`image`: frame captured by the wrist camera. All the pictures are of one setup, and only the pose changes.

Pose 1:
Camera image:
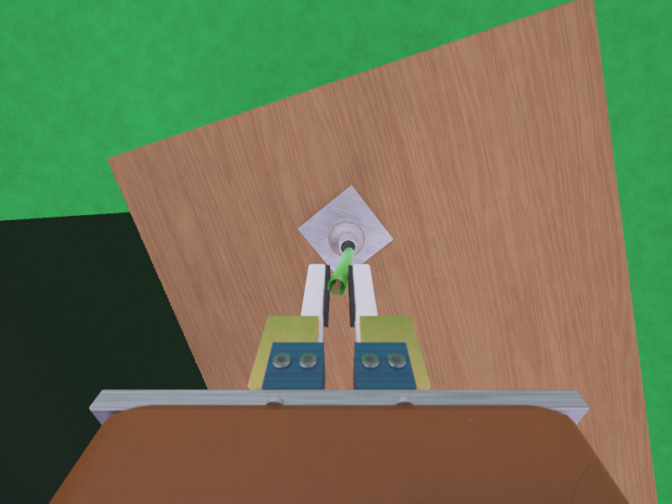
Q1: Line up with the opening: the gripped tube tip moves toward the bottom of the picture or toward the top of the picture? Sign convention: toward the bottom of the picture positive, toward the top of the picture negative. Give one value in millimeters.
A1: -2.5
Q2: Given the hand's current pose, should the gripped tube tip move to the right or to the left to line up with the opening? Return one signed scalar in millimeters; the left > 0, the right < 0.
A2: 0.4
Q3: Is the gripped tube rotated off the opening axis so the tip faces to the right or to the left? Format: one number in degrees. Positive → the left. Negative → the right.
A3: -5.0
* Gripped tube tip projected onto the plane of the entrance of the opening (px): (348, 250)

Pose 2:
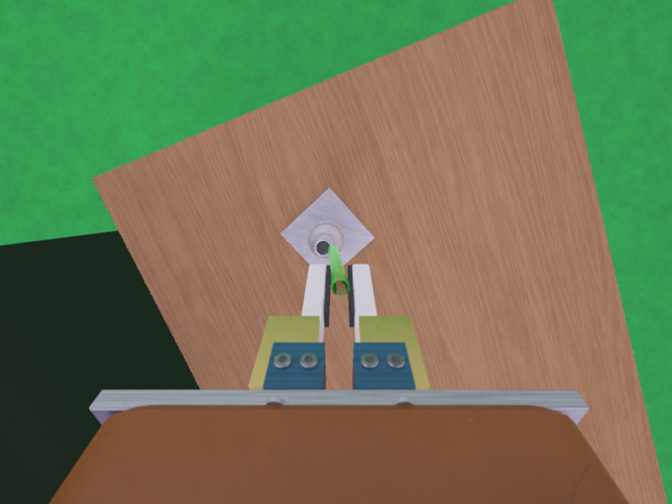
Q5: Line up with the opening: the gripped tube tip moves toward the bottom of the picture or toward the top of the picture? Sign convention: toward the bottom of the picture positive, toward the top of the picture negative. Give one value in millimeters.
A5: 0.4
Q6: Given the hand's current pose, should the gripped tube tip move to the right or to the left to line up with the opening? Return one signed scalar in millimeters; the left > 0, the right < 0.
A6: 8.4
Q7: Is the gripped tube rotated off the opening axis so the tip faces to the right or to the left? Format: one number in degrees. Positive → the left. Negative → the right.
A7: 3.1
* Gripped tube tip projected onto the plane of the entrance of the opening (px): (333, 247)
